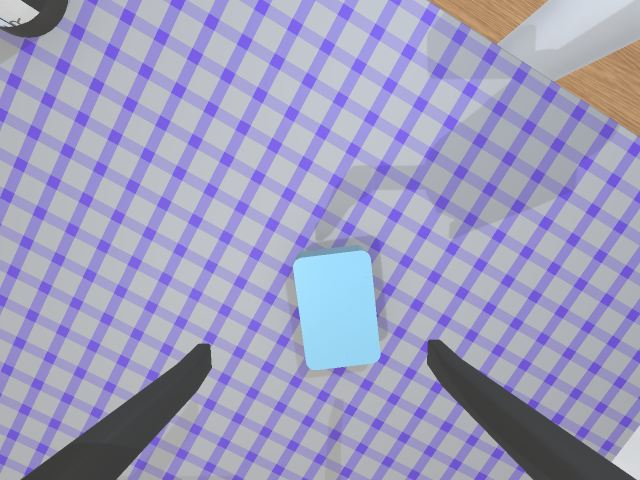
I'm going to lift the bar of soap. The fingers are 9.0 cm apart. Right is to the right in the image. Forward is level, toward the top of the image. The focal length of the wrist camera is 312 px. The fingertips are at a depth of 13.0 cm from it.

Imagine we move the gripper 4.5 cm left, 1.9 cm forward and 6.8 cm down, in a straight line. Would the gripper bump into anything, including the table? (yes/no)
no

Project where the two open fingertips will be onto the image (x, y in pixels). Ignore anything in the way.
(175, 273) and (319, 270)

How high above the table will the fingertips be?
5.5 cm

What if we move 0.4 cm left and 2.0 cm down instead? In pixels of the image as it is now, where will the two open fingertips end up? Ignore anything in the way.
(216, 335) and (404, 332)

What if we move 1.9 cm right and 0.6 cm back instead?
(257, 369) and (471, 365)
